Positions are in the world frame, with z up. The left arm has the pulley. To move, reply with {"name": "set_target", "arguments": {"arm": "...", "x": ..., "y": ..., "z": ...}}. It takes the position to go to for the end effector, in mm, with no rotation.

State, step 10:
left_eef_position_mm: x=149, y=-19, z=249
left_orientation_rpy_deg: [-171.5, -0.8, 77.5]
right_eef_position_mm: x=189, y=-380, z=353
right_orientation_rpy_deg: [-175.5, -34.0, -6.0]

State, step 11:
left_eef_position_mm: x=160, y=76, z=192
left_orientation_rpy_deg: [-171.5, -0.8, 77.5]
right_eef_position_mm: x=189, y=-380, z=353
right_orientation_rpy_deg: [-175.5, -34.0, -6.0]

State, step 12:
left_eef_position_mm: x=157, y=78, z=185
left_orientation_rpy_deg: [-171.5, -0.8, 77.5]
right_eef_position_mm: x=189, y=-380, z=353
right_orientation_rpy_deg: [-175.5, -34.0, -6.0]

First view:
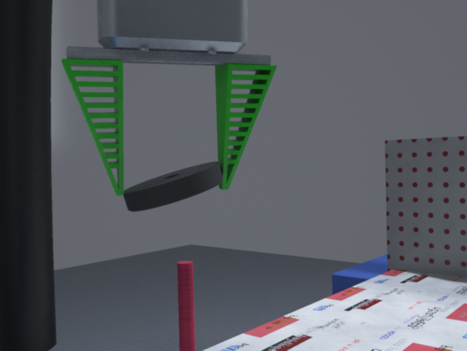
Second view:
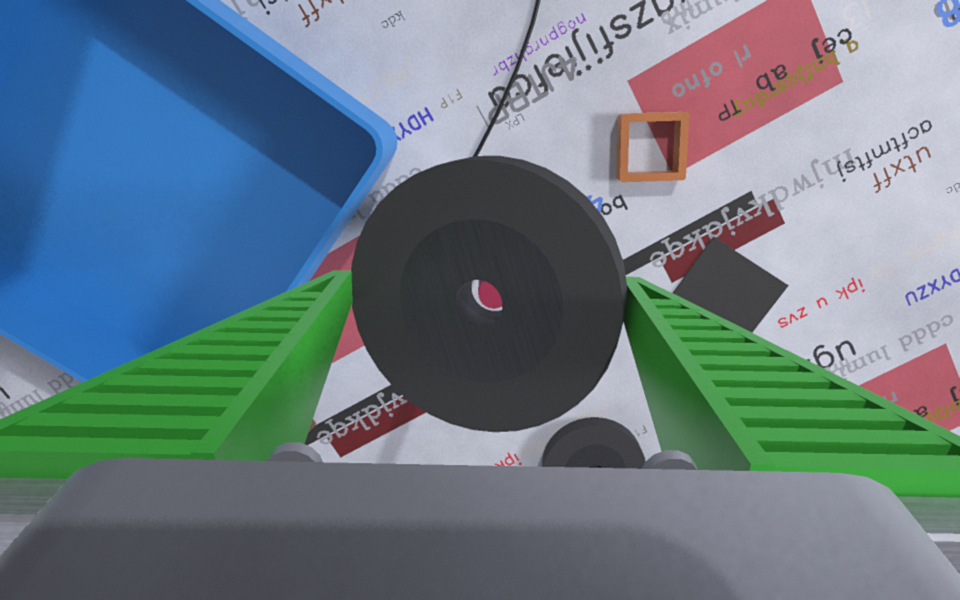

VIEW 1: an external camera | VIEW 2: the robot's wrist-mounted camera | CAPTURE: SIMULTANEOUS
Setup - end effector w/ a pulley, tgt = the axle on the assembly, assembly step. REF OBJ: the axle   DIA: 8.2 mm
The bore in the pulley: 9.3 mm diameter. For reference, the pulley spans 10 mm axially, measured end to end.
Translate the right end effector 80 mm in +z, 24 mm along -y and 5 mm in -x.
{"name": "set_target", "arguments": {"arm": "right", "x": 184, "y": -404, "z": 433}}
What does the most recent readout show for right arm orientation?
[-175.5, -34.0, -6.0]
